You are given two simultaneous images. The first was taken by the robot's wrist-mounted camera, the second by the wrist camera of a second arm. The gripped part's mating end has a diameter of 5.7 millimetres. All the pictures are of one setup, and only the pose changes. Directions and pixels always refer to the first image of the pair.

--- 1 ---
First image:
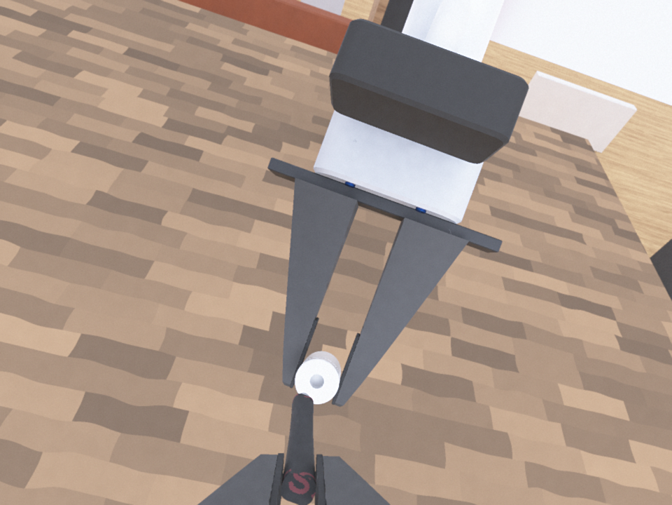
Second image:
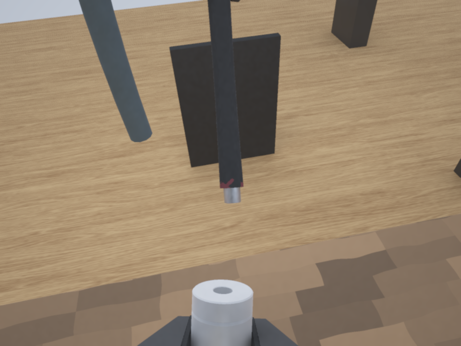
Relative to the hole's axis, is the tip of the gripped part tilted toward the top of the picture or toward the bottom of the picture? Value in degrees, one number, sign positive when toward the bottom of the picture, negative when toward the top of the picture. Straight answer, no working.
-2

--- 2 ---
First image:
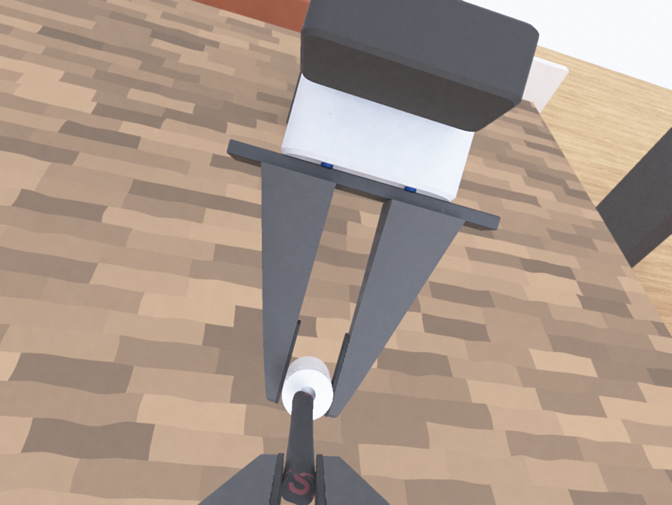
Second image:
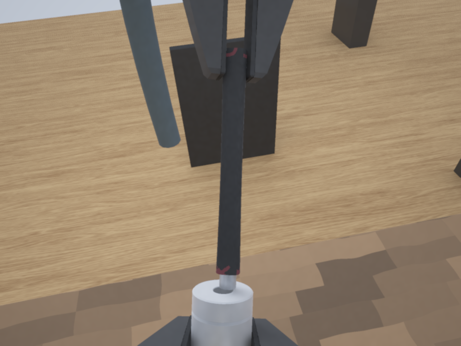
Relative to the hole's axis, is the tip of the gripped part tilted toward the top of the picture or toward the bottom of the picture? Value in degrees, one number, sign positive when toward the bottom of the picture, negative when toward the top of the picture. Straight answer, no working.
-1

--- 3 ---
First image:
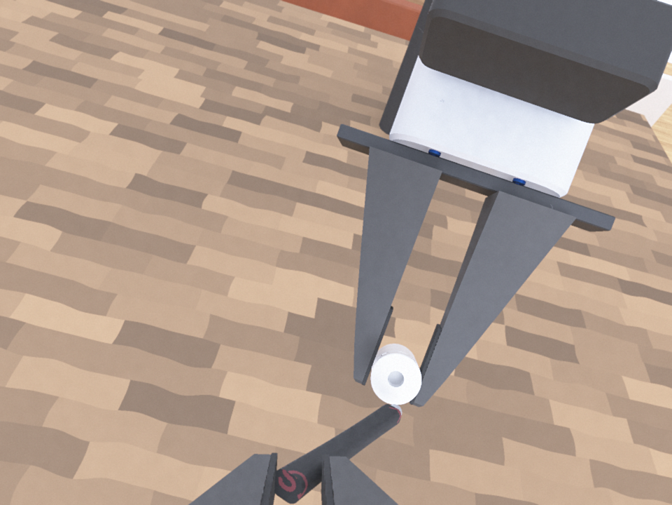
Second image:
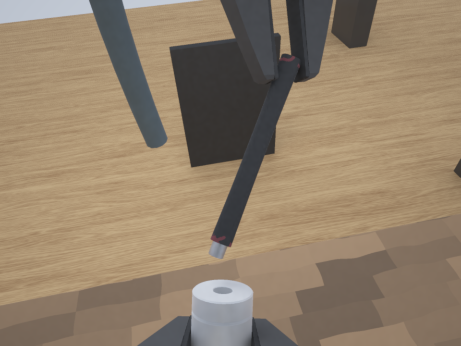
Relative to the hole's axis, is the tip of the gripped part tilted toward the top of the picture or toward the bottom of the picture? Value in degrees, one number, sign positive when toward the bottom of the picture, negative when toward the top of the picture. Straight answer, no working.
2

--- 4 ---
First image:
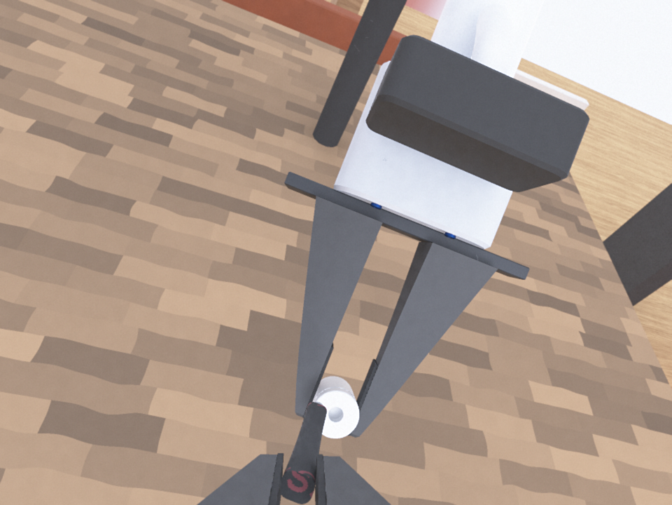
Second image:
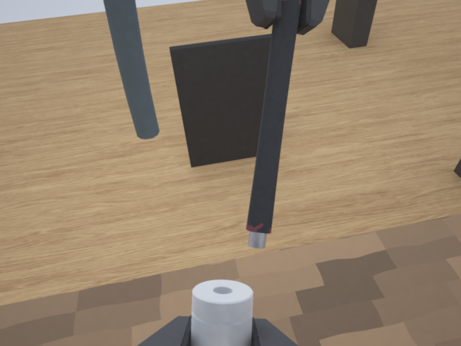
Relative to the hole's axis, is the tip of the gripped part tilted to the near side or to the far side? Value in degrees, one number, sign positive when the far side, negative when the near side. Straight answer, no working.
3

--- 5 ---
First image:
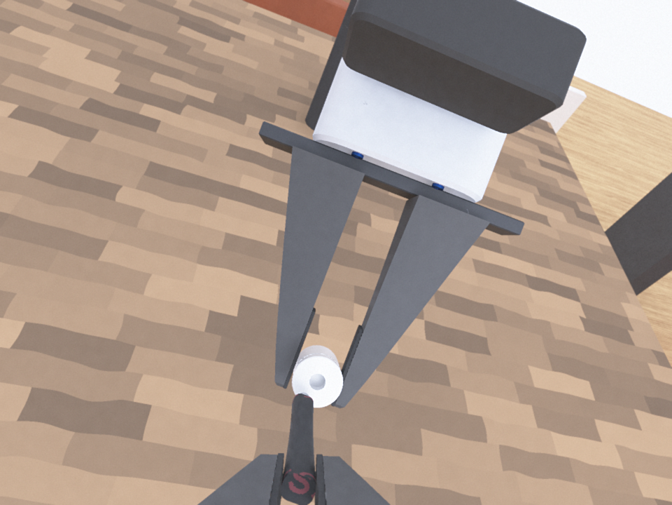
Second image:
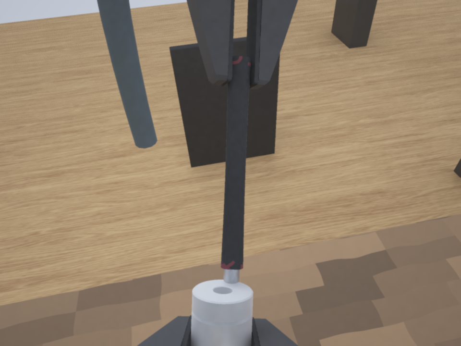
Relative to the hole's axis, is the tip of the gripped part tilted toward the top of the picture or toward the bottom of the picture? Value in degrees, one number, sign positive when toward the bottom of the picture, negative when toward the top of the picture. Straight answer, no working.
0
